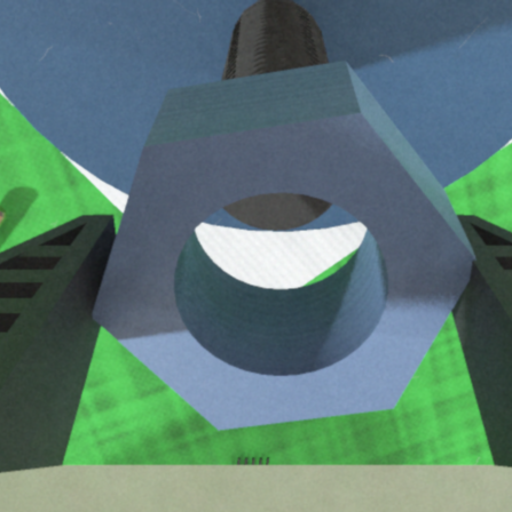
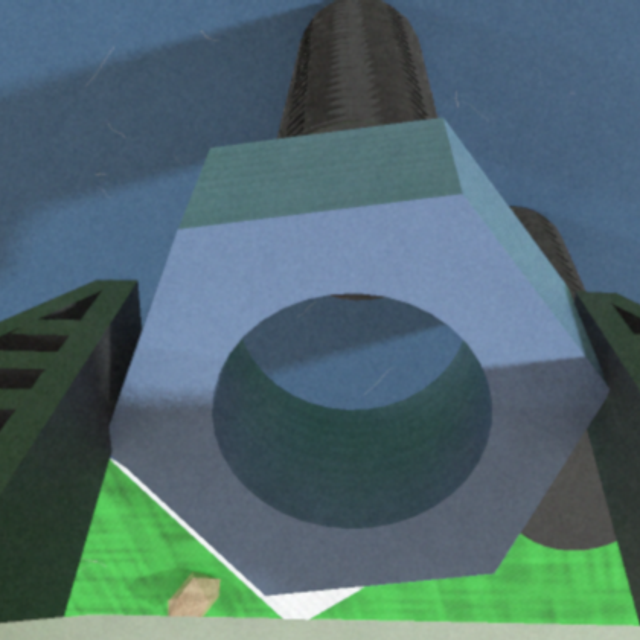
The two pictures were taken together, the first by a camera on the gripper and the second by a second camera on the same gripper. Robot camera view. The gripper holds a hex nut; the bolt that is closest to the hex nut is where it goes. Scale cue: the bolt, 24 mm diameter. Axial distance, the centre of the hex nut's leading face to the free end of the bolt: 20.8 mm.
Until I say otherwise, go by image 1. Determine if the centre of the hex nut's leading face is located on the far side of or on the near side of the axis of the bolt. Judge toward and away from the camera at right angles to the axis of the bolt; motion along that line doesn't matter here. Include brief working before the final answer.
Image 1: leading end at (280, 212), bolt at (276, 169)
Image 2: leading end at (353, 311), bolt at (359, 217)
Let g be the gap along the axis, d the offset away from image 1's camera, and s the offset to the right in image 1
s ≈ 0.7 mm
In image 1 it looks 5.9 mm out along the axis: 0.38 g + 0.92 d - 0.01 s = 5.9
In image 2 it looks 9.7 mm out along the axis: 0.37 g - 0.93 d - 0.03 s = 9.7
Solving: g = 20.8 mm, d = -2.2 mm
Final answer: Near side
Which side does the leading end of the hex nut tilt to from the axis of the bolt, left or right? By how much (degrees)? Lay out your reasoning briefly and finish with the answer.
Leading end at (280, 212)
20 mm back along its center line: (281, 289)
If it were straight, that would be at (281, 289)
The difference has a component of 0.1 px left
At about 8.81 px/mm, that's 0.1 / 8.81 = 0.0 mm
Its rear end leans asin(0.0 / 20) = 0° that way
Final answer: 0 degrees
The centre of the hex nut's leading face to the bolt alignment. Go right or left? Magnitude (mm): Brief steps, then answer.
Leading end at (280, 212), bolt at (276, 169)
Gap along the axis ≈ 20.8 mm
Pushed straight on, it lands at (280, 156)
Its miss has a component of 4.2 px right
Scale that way ≈ 6.22 px/mm
Offset = 4.2 / 6.22 = 0.7 mm
Final answer: Left, 0.7 mm
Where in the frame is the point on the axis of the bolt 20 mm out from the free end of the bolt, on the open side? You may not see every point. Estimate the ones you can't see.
(275, 224)
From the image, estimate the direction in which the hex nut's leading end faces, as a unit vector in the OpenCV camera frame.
[0.00, -0.50, 0.86]
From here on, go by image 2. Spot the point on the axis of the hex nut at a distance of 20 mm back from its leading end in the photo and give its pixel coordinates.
(352, 416)
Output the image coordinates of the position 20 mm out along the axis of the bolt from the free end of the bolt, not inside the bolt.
(360, 289)
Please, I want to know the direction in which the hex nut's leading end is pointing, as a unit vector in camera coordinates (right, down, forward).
[0.00, -0.50, 0.86]
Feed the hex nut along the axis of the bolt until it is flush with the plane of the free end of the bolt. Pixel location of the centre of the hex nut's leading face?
(353, 234)
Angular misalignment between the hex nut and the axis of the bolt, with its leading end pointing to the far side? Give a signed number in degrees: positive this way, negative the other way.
0
